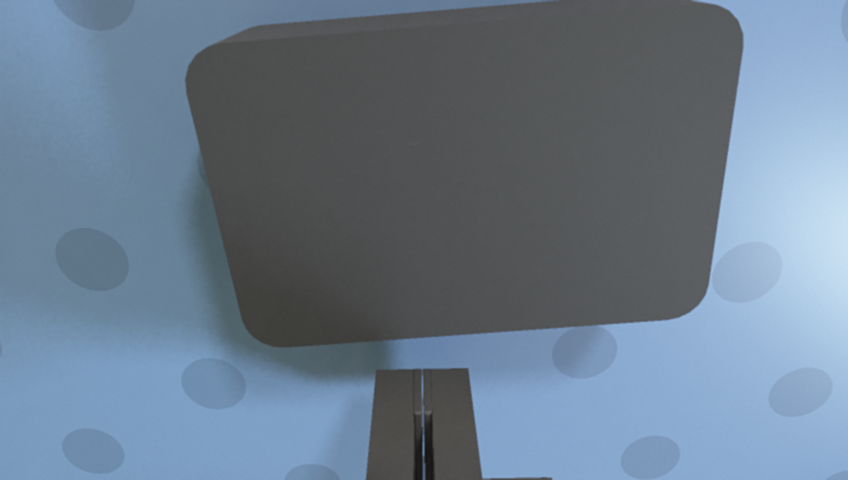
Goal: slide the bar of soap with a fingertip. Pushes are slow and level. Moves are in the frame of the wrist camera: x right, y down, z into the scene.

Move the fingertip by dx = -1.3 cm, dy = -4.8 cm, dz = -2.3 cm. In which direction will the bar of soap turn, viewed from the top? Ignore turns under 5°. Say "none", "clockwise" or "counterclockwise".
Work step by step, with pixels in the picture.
The push goes from (422, 409) to (355, 190).
In the picture, it goes mostly up.
The center of mass is at (462, 172). Projected to the push's height, it's at (463, 177).
The push's line passes left of the center of mass.
Pushing up, left of the center of mass, turns it clockwise.
Answer: clockwise

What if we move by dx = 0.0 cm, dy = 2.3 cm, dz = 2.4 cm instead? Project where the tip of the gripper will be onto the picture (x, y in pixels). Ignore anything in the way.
(423, 470)
